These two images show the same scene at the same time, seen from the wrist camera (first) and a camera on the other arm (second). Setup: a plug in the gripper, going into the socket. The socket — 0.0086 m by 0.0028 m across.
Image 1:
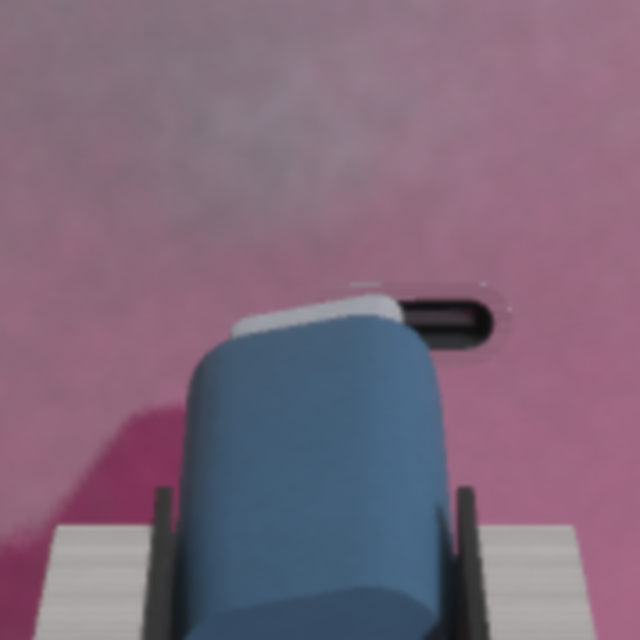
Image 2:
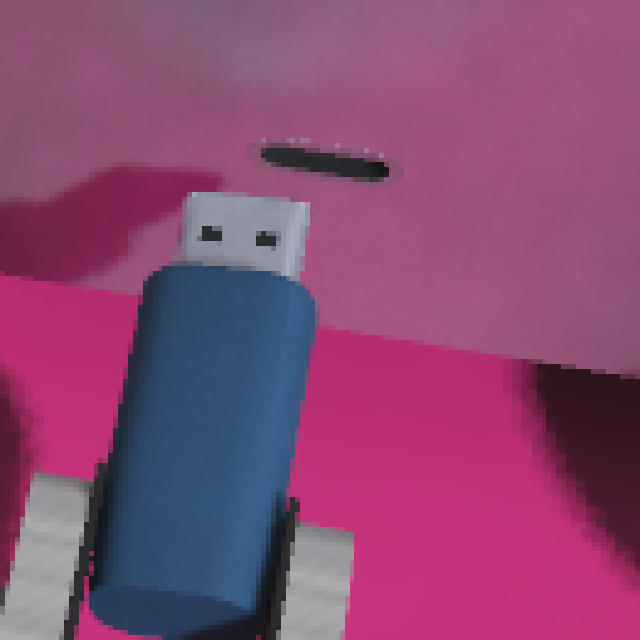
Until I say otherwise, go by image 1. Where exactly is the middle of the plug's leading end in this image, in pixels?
(315, 327)
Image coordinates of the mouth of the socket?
(407, 324)
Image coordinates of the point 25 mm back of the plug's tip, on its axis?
(315, 616)
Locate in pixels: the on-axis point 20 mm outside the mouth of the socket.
(436, 534)
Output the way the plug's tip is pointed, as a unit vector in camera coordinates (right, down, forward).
[0.00, -0.36, 0.93]
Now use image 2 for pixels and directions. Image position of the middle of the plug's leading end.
(248, 203)
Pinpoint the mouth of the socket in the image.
(325, 162)
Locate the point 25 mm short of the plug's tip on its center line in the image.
(184, 548)
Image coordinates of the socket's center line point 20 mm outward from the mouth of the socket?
(289, 428)
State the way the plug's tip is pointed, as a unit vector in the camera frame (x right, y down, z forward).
[0.20, -0.87, 0.45]
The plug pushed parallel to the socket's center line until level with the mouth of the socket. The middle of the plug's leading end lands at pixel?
(259, 129)
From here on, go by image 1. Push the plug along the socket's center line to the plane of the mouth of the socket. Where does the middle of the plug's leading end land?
(311, 274)
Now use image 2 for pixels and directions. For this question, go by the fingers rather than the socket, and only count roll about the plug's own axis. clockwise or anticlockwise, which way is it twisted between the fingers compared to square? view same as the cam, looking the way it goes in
anticlockwise
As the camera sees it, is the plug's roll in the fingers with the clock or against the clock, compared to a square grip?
against the clock
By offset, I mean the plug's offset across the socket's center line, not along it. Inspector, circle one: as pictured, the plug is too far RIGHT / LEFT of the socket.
Left
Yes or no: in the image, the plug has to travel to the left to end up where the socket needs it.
No
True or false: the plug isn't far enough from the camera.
True
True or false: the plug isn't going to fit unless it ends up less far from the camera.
False
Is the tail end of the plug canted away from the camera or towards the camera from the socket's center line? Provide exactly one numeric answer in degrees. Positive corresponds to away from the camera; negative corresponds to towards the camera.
0
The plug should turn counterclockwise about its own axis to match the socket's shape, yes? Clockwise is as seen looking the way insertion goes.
No
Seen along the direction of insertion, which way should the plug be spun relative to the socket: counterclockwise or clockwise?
It should be spun clockwise.
